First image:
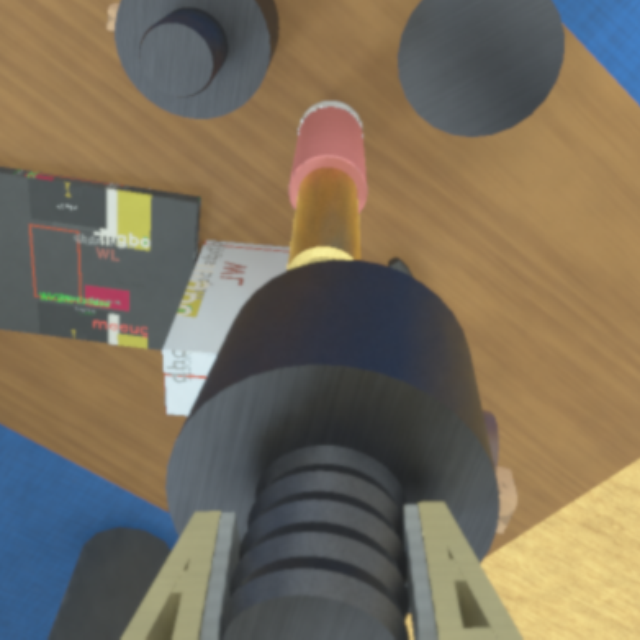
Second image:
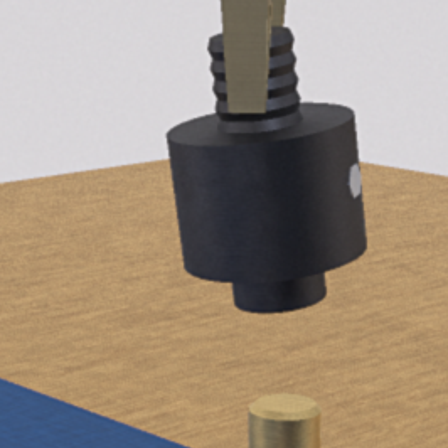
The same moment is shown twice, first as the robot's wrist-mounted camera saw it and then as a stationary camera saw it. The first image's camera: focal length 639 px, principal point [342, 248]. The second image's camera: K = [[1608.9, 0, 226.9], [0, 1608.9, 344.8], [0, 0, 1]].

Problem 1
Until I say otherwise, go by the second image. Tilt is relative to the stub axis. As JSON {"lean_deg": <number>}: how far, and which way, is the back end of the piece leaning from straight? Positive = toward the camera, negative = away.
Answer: {"lean_deg": 3}

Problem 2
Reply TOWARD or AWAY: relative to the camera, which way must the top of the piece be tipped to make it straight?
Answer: AWAY

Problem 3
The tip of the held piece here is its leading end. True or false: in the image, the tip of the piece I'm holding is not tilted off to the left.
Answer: True

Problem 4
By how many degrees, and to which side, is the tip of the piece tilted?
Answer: 7° to the right

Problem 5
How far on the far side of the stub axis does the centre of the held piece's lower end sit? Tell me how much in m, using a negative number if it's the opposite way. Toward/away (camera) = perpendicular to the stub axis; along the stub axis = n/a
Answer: 0.0079

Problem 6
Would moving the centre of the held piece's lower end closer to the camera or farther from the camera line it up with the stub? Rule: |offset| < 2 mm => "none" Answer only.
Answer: Closer

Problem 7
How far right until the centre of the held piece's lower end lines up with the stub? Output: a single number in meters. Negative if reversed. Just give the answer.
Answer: 0.0022

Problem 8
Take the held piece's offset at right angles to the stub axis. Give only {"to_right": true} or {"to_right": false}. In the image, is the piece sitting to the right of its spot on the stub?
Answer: {"to_right": false}
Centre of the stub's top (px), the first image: [323, 283]
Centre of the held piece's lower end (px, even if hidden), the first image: [350, 340]
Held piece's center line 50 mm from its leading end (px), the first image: [333, 480]
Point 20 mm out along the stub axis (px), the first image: [322, 322]
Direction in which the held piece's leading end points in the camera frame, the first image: [0.07, -0.38, 0.92]
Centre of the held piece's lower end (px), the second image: [280, 298]
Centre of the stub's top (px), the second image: [285, 402]
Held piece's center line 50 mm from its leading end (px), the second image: [262, 144]
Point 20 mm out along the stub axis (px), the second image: [286, 342]
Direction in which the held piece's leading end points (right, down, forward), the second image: [0.12, 0.94, 0.32]
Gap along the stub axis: 0.0320 m
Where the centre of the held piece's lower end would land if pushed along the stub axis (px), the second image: [278, 395]
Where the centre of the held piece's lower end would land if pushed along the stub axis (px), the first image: [349, 274]
